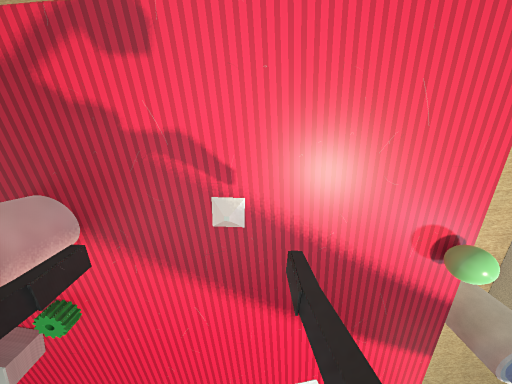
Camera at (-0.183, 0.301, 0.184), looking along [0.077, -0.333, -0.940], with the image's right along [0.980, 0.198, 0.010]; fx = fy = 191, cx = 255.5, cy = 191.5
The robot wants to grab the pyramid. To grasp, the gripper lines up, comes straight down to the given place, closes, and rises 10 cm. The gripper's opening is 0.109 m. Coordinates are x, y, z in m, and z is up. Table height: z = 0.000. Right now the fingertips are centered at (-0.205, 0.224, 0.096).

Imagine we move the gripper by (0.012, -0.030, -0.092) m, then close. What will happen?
It slips out of the fingers as they lift.

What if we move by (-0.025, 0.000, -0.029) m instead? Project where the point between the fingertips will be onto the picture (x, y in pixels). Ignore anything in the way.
(165, 224)

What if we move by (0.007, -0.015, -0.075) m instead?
(220, 219)

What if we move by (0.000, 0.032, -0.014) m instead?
(201, 196)

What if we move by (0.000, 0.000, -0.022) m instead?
(199, 236)

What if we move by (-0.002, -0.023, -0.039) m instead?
(200, 247)

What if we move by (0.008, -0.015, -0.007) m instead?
(203, 273)

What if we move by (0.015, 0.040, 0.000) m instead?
(225, 196)

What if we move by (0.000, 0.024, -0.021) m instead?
(203, 204)
